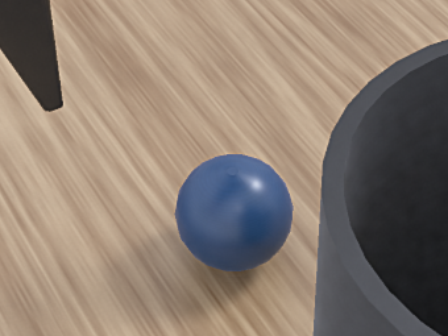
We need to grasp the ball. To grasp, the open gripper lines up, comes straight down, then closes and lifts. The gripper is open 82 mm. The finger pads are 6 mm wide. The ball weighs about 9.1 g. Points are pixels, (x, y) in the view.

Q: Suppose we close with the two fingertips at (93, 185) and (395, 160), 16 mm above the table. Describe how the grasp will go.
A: It slips out as the fingers close.
